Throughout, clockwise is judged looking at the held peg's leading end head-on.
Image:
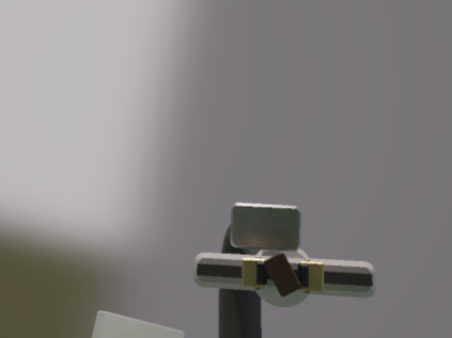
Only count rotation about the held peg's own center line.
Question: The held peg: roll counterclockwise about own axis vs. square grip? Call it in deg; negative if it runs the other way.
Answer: 29
